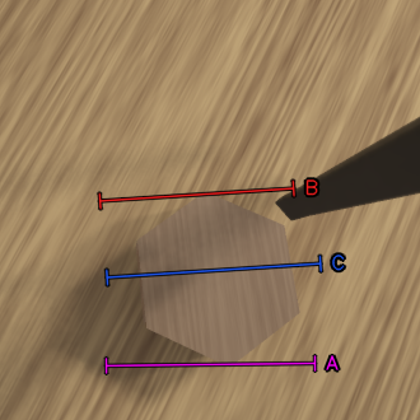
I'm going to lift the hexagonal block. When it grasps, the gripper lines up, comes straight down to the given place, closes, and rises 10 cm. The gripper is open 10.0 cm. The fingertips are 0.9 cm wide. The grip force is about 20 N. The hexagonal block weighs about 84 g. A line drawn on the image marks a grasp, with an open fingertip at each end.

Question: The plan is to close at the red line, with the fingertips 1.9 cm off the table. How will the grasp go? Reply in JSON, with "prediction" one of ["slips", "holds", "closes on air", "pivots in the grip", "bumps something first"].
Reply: {"prediction": "slips"}
